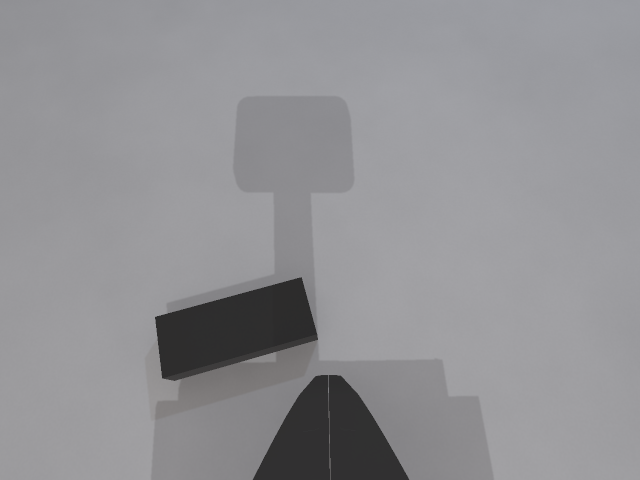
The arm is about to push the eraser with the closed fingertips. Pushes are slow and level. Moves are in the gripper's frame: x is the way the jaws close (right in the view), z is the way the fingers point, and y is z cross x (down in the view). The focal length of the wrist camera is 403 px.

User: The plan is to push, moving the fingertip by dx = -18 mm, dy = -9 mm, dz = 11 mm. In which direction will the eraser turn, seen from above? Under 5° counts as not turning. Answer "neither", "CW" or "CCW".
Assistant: CCW
